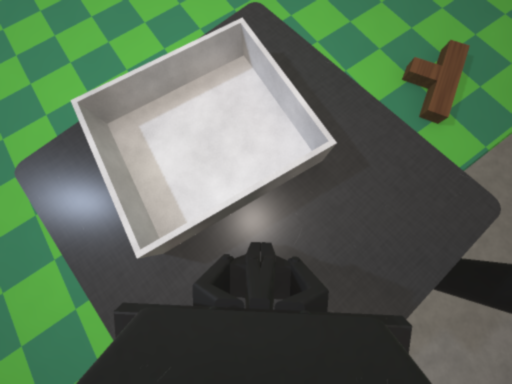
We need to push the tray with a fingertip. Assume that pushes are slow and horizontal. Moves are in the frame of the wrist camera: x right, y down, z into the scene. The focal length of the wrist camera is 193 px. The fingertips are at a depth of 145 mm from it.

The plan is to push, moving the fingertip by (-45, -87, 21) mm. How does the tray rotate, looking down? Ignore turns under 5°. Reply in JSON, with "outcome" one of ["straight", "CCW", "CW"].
{"outcome": "straight"}

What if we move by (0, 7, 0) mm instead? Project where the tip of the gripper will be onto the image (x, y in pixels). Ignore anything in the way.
(260, 264)
